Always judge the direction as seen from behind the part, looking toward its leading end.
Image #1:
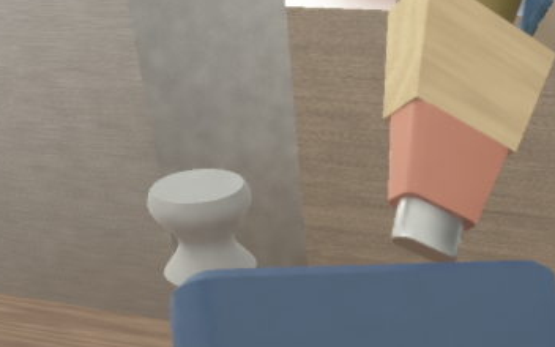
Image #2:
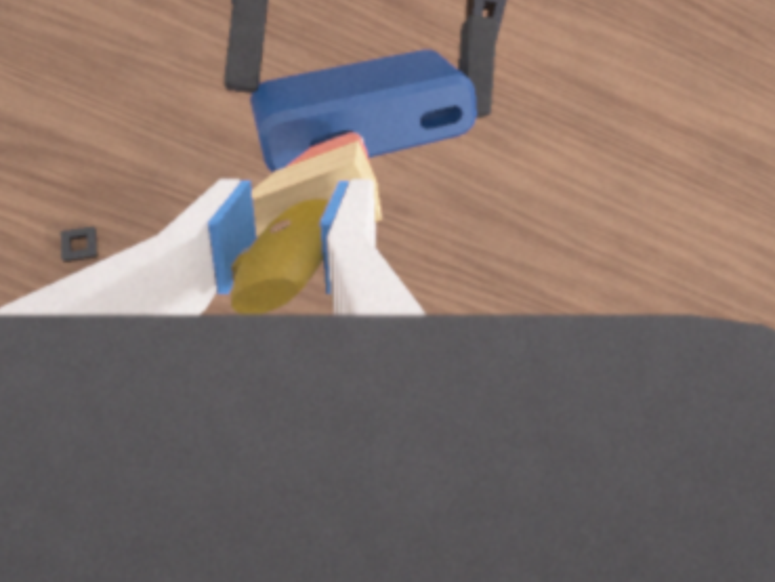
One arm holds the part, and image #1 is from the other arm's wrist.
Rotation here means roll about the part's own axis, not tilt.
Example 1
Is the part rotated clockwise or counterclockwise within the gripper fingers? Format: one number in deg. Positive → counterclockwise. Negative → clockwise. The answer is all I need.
21
